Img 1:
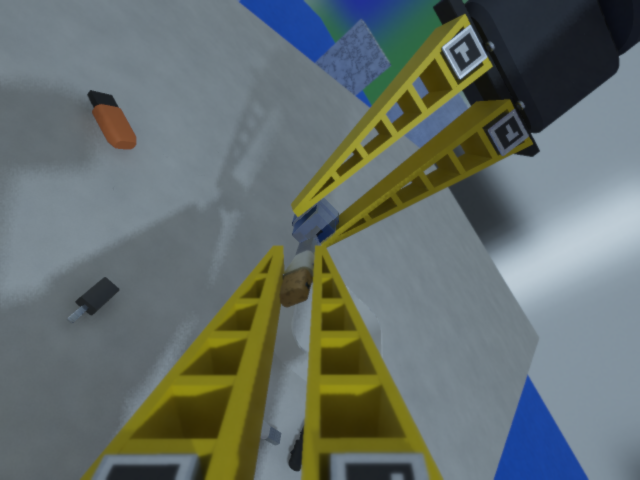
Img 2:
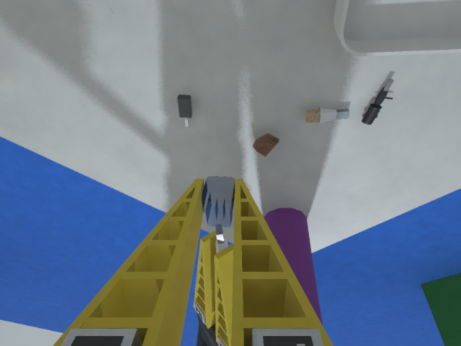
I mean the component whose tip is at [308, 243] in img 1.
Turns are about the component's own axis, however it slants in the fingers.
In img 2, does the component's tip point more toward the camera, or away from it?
Toward
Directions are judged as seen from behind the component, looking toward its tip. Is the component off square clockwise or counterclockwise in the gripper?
Counterclockwise
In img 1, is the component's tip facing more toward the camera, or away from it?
Away
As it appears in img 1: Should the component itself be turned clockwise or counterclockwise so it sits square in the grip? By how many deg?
30.8° clockwise
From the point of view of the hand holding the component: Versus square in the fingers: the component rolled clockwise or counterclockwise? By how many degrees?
30.8° counterclockwise
